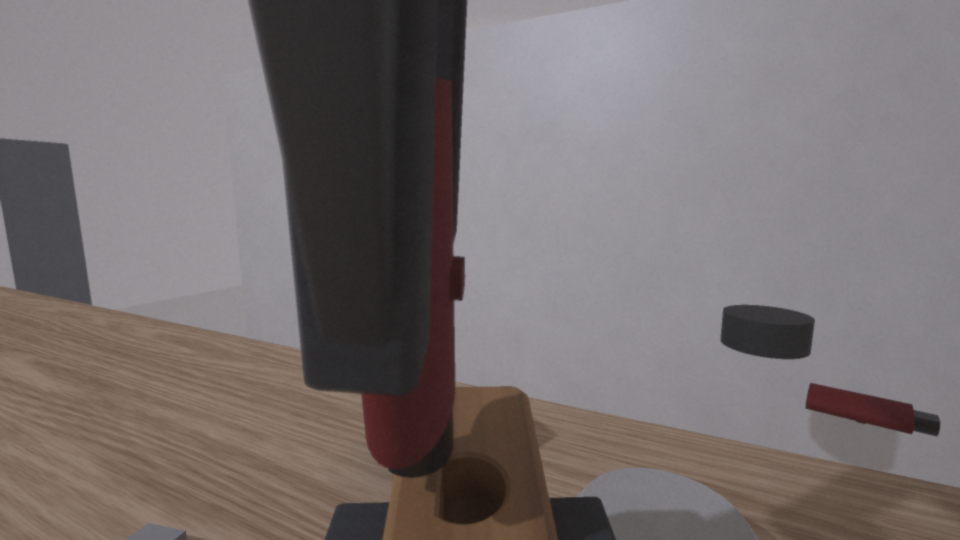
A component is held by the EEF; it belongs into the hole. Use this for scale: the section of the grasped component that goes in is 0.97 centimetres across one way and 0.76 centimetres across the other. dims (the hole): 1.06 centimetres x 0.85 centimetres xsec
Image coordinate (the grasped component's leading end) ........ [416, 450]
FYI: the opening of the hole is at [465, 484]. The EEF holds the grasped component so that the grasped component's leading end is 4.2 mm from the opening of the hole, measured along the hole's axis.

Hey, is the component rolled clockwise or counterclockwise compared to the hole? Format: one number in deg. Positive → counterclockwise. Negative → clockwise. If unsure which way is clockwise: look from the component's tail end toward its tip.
-3

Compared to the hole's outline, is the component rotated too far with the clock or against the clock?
with

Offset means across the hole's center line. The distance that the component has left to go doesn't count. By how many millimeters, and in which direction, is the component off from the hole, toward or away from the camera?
2.4 mm away from the camera

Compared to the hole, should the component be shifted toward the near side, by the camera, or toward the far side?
Toward the near side, 2.4 mm.

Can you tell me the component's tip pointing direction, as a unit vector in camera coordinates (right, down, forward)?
[-0.01, 0.93, 0.36]

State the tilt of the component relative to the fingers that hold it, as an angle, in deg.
3

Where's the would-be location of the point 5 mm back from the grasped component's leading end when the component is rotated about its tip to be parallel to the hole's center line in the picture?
[414, 418]

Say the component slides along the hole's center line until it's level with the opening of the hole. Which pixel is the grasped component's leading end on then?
[417, 474]
